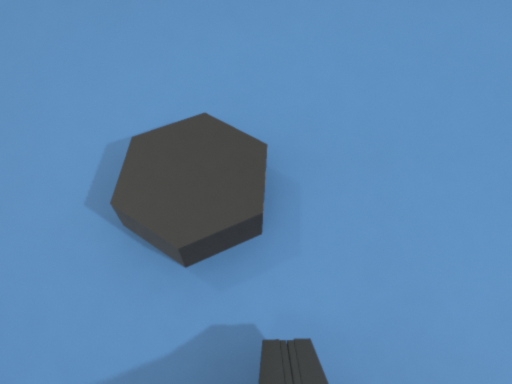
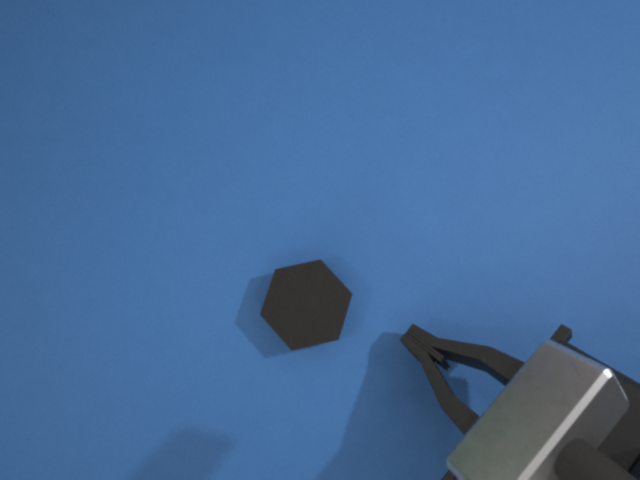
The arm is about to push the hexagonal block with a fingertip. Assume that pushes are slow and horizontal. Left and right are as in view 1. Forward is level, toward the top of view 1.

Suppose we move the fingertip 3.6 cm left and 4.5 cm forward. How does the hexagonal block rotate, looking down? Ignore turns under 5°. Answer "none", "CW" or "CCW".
CW

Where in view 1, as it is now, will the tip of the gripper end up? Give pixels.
(178, 226)

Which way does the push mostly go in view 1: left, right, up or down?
up
